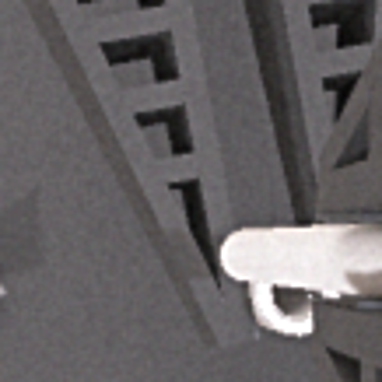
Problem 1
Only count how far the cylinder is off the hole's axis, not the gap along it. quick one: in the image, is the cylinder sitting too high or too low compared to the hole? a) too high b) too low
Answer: a

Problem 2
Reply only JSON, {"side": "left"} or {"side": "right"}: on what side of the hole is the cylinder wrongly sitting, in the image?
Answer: {"side": "left"}
